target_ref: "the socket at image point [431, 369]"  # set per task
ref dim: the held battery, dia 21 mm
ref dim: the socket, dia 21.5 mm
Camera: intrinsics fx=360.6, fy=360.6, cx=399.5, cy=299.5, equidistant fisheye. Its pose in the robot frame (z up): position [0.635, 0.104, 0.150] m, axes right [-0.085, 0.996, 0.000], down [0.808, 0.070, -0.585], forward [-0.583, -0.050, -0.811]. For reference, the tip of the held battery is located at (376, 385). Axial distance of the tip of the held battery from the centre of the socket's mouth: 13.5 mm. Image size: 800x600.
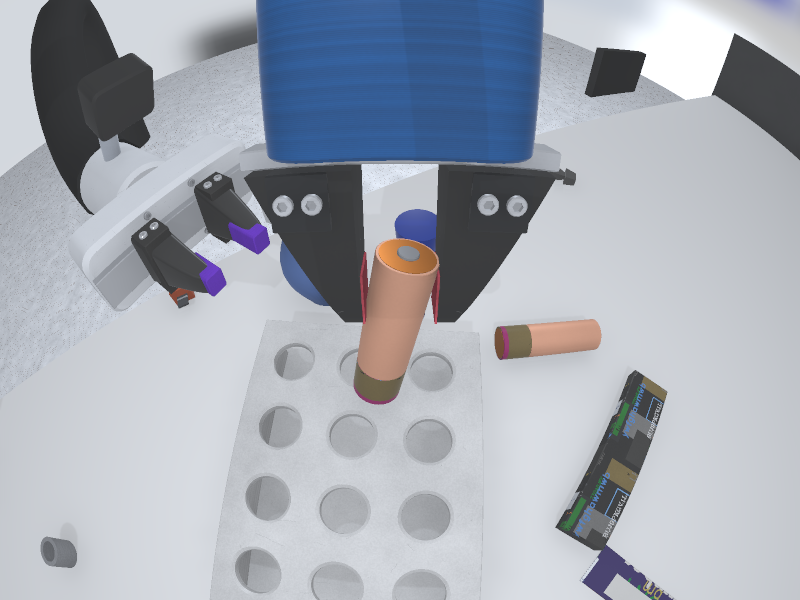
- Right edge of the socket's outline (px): (453, 370)
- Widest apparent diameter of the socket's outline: 43 px
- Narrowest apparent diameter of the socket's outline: 39 px
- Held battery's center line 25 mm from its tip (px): (385, 349)
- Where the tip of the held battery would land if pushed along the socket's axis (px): (378, 395)
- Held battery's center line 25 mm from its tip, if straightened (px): (372, 361)

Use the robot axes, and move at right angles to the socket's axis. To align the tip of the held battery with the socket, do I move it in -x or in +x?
-x

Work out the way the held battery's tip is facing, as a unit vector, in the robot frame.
[0.25, -0.16, -0.95]

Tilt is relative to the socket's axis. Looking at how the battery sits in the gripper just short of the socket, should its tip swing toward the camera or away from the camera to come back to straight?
Its tip should swing 14° away from the camera.

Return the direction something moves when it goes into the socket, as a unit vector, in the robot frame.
[0.00, 0.00, -1.00]

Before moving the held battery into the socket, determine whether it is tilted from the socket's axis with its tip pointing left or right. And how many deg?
10 degrees left

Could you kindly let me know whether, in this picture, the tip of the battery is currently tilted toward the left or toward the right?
The tip is tilted toward the left.

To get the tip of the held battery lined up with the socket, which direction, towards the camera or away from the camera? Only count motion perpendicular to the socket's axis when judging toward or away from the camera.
Away

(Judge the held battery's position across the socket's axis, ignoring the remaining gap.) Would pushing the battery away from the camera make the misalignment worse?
No

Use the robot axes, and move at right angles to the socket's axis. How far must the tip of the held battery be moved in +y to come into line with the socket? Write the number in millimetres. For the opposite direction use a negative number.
+25

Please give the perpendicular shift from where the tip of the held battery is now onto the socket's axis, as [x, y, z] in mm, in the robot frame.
[-16.1, 25.1, 0.0]
